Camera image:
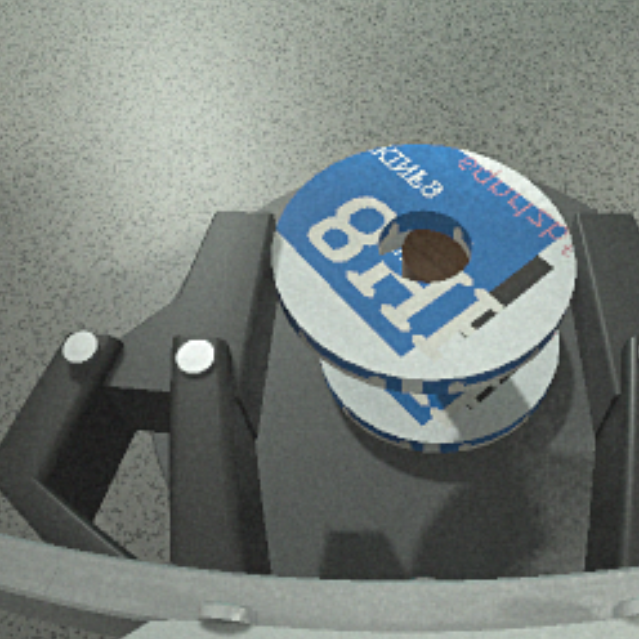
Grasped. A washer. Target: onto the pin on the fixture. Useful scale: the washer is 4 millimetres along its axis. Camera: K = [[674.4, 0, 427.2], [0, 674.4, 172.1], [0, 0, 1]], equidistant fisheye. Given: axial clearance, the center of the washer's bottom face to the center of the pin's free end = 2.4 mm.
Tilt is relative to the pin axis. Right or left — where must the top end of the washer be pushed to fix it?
It must be pushed to the left.
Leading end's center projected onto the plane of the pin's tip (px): (423, 274)
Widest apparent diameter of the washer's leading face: 295 px
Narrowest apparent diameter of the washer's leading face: 230 px
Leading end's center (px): (423, 263)
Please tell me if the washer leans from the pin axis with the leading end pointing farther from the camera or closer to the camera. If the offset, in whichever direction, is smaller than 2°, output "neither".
neither
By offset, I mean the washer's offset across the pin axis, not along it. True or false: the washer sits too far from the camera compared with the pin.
False
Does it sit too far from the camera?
No.
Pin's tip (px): (443, 250)
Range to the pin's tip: 10.3 cm
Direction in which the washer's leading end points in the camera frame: [-0.06, 0.73, 0.68]
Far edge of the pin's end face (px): (444, 220)
